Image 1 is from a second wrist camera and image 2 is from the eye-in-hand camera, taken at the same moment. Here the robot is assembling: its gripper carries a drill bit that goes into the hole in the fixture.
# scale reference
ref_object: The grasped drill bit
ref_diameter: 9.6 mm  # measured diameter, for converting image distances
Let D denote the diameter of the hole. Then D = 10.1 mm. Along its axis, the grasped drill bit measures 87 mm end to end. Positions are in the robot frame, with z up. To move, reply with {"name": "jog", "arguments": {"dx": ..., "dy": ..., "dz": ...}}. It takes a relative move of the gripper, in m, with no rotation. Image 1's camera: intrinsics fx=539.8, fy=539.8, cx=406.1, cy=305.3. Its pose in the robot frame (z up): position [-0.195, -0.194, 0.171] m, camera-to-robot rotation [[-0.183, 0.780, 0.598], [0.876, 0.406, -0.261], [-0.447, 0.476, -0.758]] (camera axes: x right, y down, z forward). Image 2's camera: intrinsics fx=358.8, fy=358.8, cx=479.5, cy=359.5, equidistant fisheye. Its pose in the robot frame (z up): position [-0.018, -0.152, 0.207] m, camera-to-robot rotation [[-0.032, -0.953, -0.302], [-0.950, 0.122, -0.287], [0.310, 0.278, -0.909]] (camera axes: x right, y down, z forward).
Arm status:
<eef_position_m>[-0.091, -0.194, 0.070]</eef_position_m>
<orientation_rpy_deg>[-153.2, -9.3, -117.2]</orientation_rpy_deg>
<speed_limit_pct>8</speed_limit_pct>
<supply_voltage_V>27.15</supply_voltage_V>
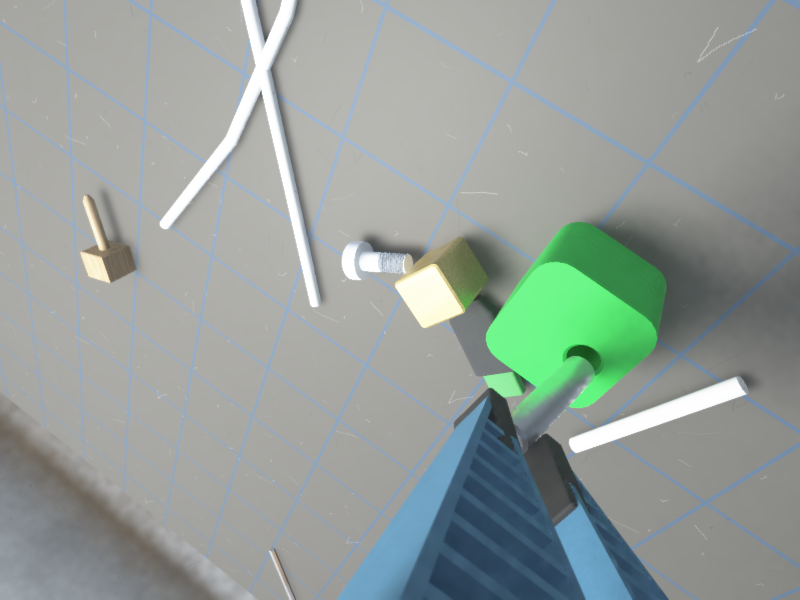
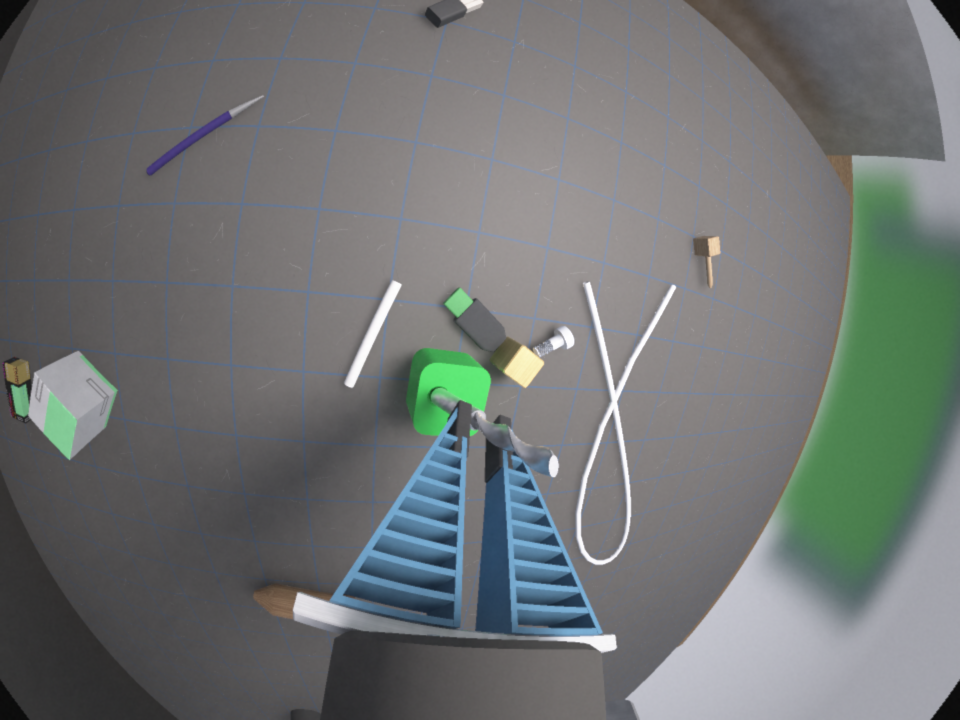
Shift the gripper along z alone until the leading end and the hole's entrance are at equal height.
{"name": "jog", "arguments": {"dx": 0.000, "dy": 0.000, "dz": -0.002}}

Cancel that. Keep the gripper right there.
{"name": "jog", "arguments": {"dx": 0.000, "dy": 0.000, "dz": 0.000}}
